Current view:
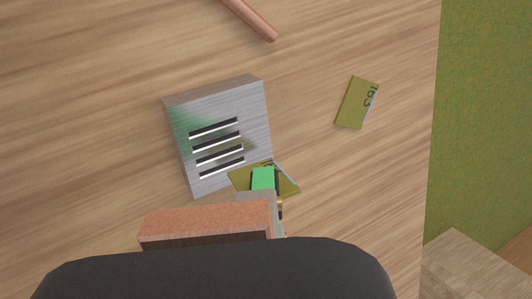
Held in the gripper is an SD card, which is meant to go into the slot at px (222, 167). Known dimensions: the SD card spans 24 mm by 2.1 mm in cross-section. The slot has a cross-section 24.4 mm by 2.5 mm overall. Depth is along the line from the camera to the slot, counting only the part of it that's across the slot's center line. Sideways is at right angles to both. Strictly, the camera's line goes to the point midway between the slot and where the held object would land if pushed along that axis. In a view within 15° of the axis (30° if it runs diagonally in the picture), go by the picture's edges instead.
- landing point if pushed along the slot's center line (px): (243, 160)

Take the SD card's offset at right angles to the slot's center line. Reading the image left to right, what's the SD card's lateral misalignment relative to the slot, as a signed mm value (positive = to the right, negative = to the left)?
+10.1 mm
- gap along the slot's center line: 7.2 mm
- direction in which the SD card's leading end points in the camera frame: [-0.39, -0.42, 0.82]
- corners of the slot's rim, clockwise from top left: (199, 173), (244, 156), (245, 160), (200, 177)
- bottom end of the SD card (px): (249, 166)
